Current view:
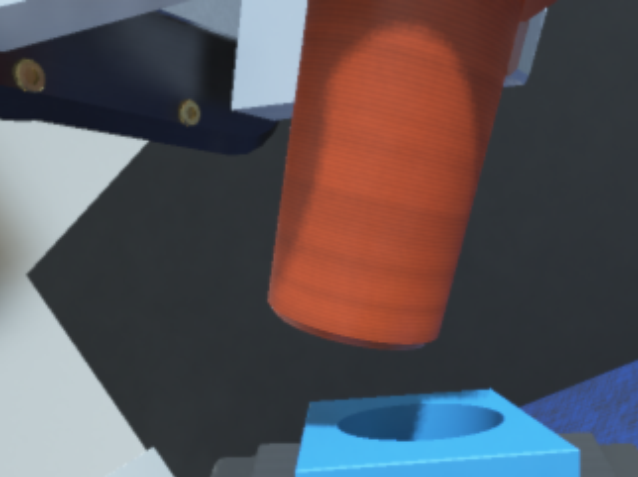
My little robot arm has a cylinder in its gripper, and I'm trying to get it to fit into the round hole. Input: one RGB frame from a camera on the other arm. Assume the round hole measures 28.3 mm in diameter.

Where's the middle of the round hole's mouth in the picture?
x=420, y=419

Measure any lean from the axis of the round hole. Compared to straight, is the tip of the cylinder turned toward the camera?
No

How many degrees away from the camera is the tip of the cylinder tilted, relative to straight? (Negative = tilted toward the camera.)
10°

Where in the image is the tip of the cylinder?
x=352, y=323

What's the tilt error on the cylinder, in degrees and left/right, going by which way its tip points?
15° left

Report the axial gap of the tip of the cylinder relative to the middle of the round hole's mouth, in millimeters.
16.7

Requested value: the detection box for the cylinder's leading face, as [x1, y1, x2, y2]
[276, 300, 427, 349]

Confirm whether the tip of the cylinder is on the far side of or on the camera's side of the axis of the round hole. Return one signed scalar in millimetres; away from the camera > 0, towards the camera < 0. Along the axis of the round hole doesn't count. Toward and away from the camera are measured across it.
+0.1

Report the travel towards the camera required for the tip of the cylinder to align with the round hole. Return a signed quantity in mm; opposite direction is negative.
+0.1

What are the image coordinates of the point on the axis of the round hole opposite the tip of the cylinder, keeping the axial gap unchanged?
x=415, y=319

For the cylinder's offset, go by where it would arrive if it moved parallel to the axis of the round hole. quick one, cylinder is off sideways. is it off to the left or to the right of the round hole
to the left

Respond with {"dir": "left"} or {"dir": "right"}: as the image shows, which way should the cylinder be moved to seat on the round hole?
{"dir": "right"}

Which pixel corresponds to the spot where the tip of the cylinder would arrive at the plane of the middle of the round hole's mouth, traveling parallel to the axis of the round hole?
x=359, y=423

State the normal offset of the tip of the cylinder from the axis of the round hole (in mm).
10.3

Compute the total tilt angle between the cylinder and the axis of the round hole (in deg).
18
